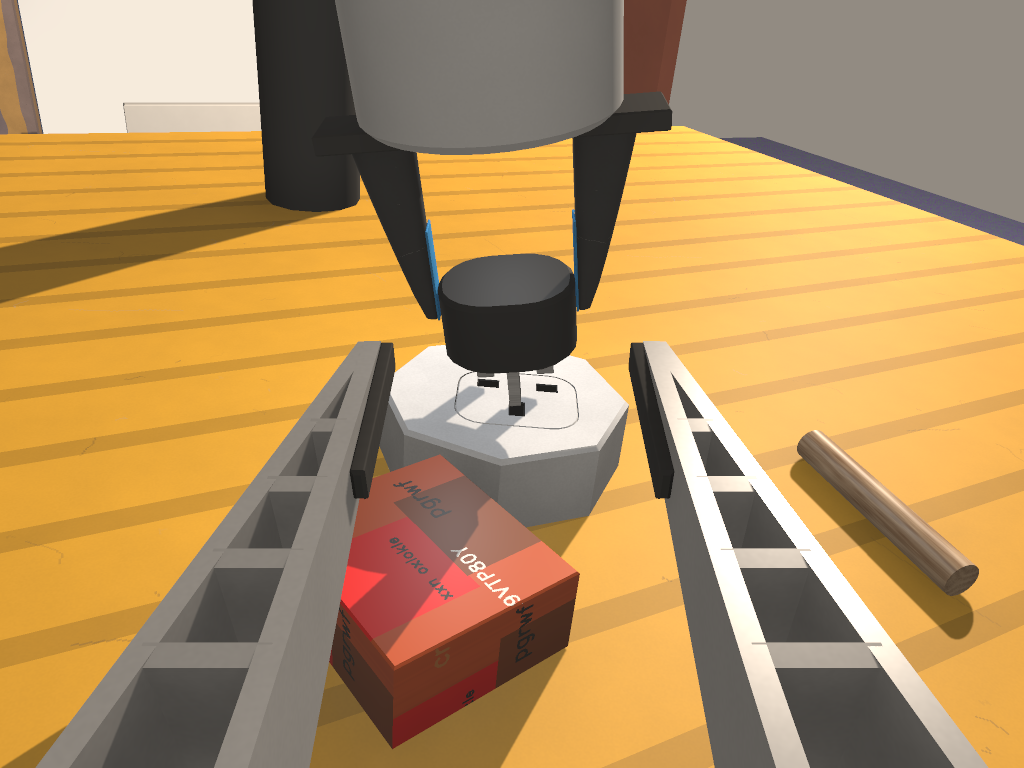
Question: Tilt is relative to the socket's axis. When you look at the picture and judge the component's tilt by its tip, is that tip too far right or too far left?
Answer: The tip is too far right.
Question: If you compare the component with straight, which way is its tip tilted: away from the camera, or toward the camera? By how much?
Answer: Away from the camera, 6.7 degrees
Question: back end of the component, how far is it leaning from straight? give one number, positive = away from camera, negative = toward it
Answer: -6.7°
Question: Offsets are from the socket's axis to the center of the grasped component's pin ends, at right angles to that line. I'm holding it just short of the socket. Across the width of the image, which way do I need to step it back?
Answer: To the right.
